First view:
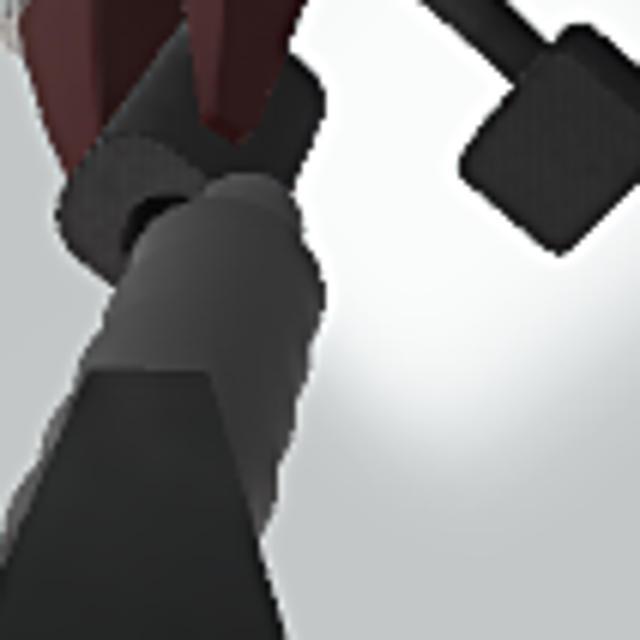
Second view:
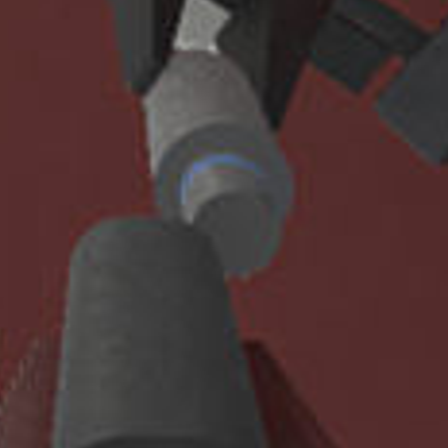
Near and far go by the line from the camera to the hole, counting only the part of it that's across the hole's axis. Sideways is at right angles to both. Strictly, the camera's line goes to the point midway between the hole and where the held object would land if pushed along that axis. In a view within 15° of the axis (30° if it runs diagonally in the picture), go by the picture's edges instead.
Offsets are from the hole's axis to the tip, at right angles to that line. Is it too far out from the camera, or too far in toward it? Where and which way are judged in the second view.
Too far in toward the camera, 3.0 mm.
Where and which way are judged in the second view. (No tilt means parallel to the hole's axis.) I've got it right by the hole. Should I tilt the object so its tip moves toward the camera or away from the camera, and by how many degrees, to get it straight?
Tip toward the camera, 2°
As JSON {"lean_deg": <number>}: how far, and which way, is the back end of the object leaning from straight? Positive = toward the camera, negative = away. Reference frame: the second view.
{"lean_deg": 2}
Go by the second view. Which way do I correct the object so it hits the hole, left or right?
left
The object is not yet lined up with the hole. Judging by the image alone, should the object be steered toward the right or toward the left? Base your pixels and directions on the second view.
Toward the left
